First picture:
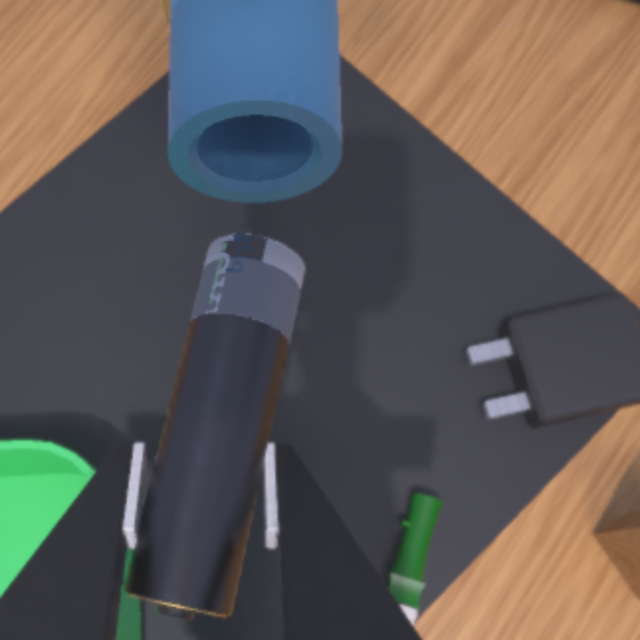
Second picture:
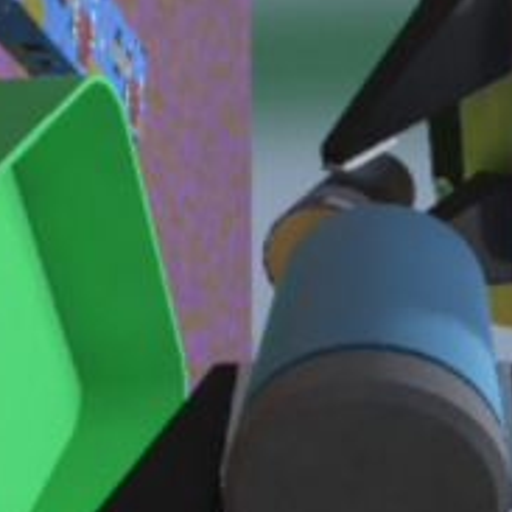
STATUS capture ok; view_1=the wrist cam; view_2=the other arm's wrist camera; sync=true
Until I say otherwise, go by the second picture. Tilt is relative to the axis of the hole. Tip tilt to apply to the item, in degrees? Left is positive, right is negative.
-7°
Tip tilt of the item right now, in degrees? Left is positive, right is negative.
+7°
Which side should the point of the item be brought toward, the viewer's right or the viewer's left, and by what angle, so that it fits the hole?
The viewer's right, 7°
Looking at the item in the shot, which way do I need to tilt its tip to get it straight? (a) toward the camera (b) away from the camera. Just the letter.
b
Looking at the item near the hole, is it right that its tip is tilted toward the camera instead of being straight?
Yes
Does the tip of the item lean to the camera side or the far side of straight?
It leans to the camera side, by 11°.
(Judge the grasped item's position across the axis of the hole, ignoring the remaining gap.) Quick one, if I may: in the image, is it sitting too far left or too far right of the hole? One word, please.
left
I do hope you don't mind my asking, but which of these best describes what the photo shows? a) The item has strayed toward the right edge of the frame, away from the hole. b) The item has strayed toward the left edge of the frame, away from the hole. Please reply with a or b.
b
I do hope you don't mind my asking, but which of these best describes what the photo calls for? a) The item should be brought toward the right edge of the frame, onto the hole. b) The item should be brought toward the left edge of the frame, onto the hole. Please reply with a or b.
a
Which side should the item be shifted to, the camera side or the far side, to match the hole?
The camera side, 1.5 mm.
